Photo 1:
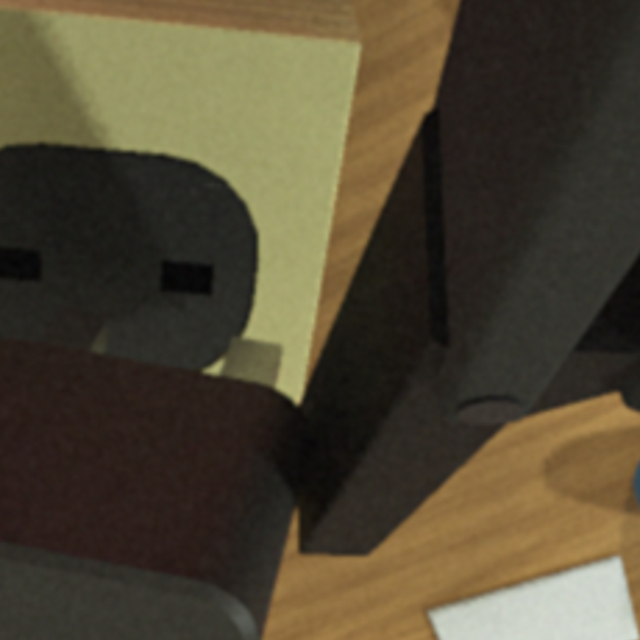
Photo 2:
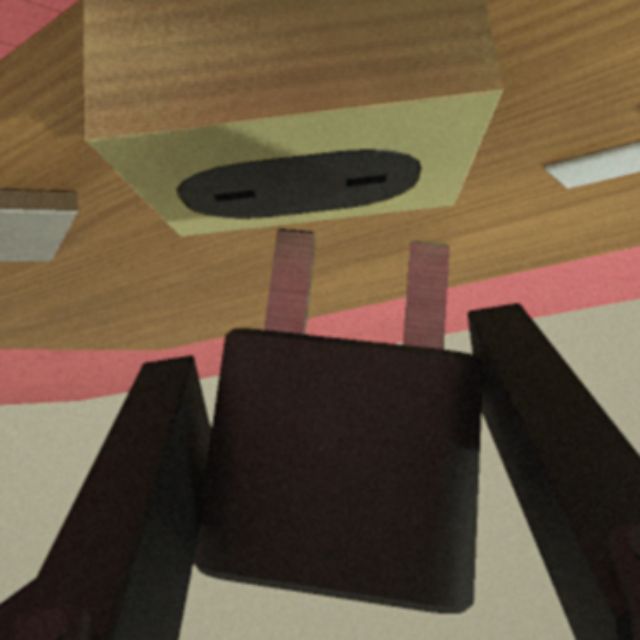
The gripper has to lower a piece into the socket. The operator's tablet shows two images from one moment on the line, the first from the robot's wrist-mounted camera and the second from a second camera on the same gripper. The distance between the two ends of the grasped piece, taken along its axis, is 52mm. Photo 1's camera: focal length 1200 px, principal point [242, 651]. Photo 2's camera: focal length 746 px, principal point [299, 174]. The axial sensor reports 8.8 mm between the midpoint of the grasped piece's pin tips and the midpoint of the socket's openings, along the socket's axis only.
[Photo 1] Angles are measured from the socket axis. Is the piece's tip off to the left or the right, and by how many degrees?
The right, 12°
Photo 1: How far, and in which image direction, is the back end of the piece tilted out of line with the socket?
12° to the left
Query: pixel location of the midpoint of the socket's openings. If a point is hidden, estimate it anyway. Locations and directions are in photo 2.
[300, 188]
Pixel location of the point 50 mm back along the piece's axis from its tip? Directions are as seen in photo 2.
[331, 570]
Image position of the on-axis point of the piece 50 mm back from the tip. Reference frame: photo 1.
[53, 608]
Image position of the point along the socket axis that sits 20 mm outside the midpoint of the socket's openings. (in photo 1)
[91, 360]
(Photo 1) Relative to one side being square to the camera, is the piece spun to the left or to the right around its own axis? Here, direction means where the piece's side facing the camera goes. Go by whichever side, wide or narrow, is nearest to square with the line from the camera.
left
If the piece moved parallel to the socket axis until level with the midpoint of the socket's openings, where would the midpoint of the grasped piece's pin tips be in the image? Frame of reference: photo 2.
[356, 187]
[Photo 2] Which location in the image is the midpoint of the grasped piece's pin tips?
[362, 237]
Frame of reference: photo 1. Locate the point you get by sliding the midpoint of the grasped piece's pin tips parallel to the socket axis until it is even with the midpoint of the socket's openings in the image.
[172, 298]
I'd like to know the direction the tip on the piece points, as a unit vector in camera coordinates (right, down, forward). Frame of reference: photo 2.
[0.12, -0.95, 0.30]
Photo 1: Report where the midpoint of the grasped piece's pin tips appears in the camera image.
[171, 336]
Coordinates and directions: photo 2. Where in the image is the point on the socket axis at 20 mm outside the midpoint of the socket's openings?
[312, 308]
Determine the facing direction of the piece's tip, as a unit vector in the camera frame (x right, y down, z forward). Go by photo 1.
[0.19, -0.71, 0.68]
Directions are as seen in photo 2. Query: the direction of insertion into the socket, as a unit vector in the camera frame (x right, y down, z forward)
[-0.10, -0.94, 0.32]
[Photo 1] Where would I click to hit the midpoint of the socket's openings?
[101, 271]
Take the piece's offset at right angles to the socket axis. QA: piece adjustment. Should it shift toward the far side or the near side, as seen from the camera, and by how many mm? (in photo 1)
Near side, 2.9 mm
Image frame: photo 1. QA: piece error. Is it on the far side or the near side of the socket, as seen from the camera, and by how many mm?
Far side, 2.9 mm
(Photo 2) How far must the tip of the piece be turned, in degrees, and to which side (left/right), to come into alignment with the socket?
12 degrees, left
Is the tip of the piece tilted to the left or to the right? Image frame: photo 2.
The tip is tilted to the right.
